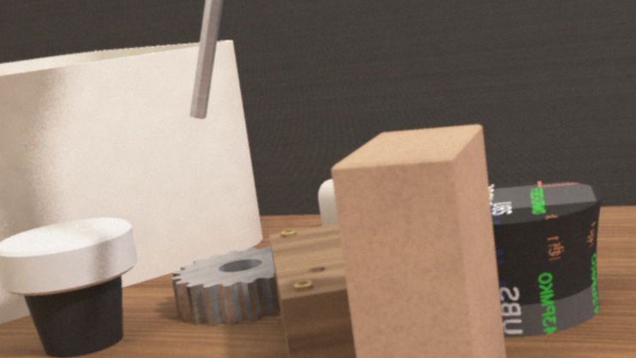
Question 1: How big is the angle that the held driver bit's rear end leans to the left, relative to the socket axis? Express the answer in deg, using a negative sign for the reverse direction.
-17
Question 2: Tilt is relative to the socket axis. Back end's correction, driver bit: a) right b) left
b
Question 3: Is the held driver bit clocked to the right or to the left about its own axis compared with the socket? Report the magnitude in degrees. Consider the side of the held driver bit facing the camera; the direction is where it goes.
Hard to tell from this view: somewhere between 3° left and 25° right. A closer look or another angle would help.
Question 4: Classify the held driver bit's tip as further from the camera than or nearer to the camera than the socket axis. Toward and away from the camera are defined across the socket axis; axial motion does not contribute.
nearer
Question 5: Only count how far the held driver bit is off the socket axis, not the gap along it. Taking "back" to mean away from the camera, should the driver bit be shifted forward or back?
back
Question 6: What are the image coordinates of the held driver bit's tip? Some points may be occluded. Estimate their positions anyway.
[197, 117]
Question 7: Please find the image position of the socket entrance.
[316, 269]
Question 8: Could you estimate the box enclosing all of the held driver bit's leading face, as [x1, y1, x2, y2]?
[189, 116, 205, 119]
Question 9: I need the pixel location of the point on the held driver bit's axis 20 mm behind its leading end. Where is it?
[210, 30]
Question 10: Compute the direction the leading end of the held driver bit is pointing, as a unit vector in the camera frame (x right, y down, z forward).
[-0.17, 0.97, 0.15]
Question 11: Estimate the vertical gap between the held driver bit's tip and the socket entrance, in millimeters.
40.7 mm
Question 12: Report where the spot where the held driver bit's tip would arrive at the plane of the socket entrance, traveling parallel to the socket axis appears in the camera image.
[225, 286]
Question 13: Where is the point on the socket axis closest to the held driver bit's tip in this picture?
[293, 103]
